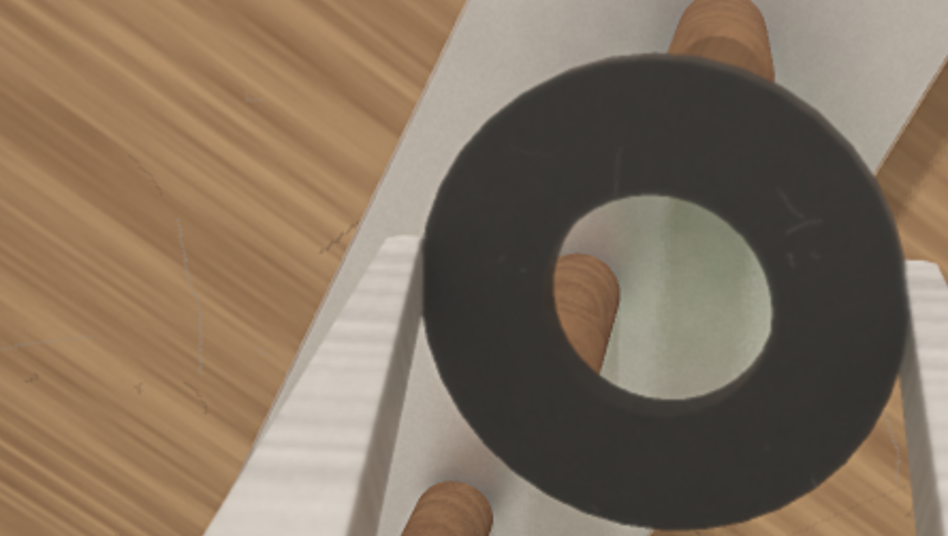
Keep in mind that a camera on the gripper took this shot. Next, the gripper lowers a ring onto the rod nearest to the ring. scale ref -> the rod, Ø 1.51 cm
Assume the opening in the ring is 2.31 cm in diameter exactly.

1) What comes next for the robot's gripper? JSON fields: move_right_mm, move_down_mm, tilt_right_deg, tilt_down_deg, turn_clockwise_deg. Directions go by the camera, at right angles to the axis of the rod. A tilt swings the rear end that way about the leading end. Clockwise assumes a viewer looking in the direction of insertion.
{"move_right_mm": 4.6, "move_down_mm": -14.8, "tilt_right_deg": 7, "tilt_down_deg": 0, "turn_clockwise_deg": 0}
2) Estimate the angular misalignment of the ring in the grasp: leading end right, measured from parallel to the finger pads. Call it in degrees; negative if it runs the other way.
10
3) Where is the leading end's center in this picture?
(663, 295)
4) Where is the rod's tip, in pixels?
(717, 83)
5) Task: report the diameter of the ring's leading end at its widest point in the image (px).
480 px
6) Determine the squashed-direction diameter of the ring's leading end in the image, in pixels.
446 px
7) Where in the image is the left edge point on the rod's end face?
(671, 82)
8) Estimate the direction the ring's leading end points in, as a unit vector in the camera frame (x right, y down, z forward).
[0.18, -0.31, 0.93]
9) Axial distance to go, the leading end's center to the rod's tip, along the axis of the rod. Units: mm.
Can't tell exactly from nearly end-on: probably 40 to 57 mm. A side view would settle it.
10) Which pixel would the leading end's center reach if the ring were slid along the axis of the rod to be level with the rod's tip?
(681, 192)
